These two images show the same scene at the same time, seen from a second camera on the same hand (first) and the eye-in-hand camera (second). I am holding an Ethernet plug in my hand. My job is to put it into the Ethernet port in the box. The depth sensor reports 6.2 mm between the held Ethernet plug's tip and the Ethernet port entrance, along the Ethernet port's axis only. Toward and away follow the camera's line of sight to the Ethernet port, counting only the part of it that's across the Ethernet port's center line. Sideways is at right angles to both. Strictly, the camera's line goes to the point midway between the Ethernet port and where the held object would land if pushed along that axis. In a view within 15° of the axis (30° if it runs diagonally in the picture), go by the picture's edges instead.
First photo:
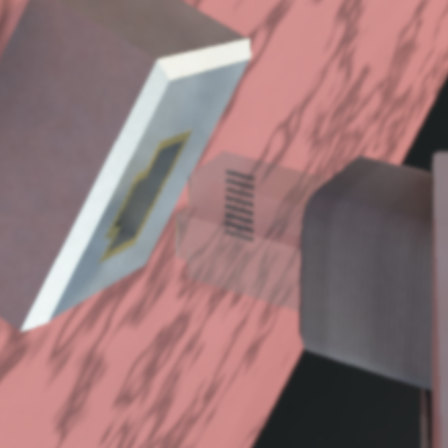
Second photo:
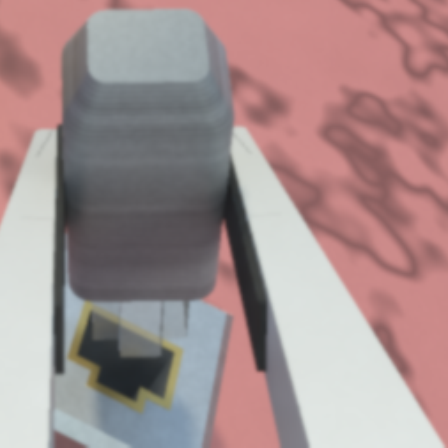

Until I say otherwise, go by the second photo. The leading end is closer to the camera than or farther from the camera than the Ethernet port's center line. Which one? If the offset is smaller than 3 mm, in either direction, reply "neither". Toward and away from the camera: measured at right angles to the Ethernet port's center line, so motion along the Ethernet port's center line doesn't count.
neither
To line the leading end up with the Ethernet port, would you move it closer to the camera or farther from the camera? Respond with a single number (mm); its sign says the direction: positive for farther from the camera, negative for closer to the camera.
-0.9
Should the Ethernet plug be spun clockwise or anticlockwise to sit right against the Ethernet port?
clockwise
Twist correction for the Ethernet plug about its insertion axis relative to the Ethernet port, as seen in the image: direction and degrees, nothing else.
clockwise 17.6°
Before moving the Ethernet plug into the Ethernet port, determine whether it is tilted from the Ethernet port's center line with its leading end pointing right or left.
Right
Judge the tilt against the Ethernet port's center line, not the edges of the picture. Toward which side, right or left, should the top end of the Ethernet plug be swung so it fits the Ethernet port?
right
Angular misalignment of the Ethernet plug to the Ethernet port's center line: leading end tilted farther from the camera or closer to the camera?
Farther
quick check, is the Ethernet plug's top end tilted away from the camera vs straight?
no
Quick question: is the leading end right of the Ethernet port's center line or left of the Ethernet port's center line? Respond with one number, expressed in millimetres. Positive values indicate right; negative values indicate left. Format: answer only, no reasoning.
-1.4
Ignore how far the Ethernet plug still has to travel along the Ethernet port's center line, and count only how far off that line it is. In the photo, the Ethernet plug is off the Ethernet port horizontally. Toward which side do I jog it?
The right side
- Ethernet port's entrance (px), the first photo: (146, 194)
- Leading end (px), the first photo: (204, 213)
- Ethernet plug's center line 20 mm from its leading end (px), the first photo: (375, 262)
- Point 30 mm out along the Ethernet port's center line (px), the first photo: (393, 346)
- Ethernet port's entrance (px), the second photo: (126, 353)
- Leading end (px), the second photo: (138, 314)
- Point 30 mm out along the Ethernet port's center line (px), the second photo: (221, 209)
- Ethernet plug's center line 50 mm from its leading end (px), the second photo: (146, 60)
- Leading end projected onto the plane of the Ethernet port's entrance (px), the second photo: (120, 342)
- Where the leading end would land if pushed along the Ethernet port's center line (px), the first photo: (156, 183)
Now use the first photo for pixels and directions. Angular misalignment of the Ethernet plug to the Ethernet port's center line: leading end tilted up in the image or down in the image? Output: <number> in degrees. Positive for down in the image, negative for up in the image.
13.0
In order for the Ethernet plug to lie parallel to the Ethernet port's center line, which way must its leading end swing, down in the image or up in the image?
Up
